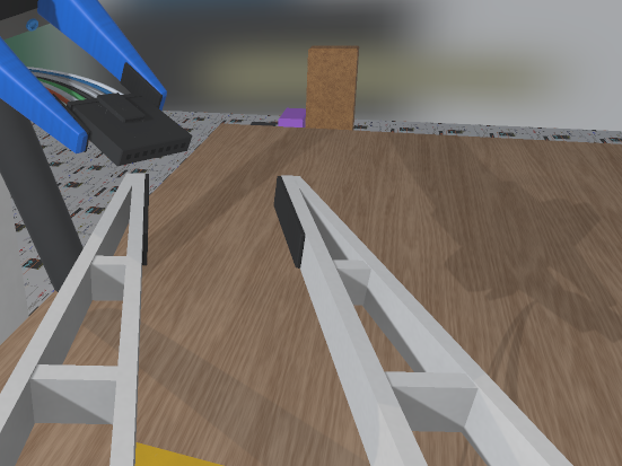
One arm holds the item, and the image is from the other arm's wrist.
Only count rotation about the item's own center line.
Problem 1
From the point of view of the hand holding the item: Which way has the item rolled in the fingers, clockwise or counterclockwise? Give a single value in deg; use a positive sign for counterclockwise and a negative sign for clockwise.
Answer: 14
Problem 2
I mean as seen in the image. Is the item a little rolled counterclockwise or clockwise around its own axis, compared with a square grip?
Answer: clockwise
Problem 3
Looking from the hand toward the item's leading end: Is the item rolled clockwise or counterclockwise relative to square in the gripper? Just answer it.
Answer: counterclockwise
